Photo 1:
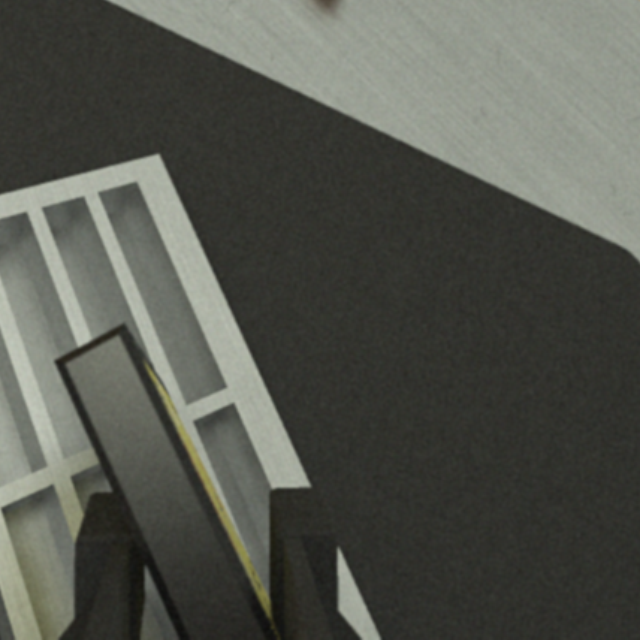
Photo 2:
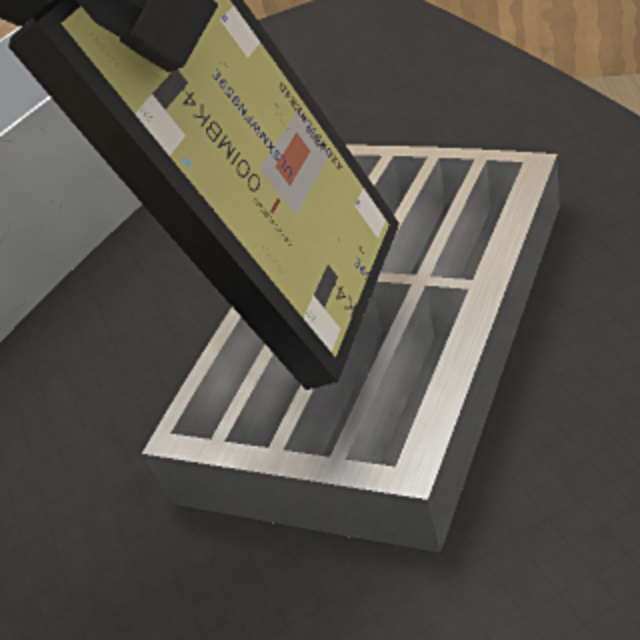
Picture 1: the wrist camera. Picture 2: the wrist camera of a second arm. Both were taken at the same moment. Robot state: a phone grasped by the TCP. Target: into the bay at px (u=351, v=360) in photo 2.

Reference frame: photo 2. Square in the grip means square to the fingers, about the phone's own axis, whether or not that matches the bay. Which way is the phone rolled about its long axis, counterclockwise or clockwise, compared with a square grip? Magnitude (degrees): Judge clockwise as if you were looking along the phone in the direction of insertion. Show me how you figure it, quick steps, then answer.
Across its tip, its midline runs from x=347, y=306 to x=369, y=299
Square in the fingers, that would run from x=350, y=301 to x=366, y=304
So it's rolled about 28° counterclockwise
=> Counterclockwise, 28 degrees
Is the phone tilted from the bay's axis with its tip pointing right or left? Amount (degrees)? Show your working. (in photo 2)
Tip at x=358, y=303
50 mm back along its center line: x=252, y=165
If it were straight, that would be at x=319, y=148
The difference has a component of 70.2 px left
At about 4.12 px/mm, that's 70.2 / 4.12 = 17.0 mm
Its tail end leans asin(17.0 / 50) = 20° that way, so its tip points right
=> Right, 20 degrees
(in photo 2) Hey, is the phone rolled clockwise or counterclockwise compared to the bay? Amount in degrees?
Counterclockwise, 4 degrees
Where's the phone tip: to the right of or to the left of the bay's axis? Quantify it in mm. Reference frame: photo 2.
Right, 5.9 mm
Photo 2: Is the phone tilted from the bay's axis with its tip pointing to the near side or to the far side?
Near side
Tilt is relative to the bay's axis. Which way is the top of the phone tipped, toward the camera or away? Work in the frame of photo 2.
away
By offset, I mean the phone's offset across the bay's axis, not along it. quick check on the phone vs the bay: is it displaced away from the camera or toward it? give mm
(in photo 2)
away from the camera, 9.8 mm
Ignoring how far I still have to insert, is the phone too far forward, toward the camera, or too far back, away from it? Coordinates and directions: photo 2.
It's too far back.
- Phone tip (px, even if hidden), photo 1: x=204, y=515
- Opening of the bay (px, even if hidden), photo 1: x=208, y=568
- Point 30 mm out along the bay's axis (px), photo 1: x=251, y=553
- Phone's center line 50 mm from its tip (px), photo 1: x=203, y=533
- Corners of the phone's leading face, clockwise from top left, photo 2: x=375, y=237, x=397, y=230, x=338, y=382, x=314, y=388
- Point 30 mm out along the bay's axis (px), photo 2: x=328, y=276
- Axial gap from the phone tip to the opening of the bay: 11.0 mm
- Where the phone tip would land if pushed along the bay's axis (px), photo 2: x=365, y=332
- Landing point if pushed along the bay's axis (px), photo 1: x=190, y=522
